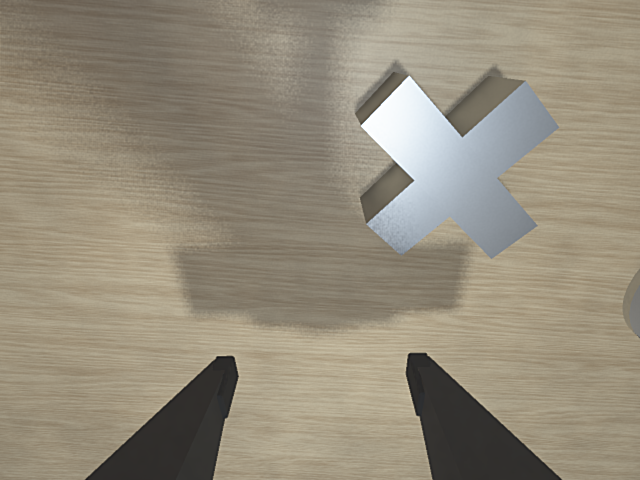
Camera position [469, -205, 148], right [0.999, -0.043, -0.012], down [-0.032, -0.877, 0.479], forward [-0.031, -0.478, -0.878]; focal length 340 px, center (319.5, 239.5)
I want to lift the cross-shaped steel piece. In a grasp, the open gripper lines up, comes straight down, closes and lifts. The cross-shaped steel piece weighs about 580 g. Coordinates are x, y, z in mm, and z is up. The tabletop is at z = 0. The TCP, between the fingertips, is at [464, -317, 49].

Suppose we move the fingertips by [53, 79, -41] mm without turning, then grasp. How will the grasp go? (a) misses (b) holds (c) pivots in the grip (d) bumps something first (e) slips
b

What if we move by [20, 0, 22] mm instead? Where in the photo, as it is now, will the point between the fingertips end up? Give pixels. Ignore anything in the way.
[376, 413]

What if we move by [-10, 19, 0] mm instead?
[292, 330]
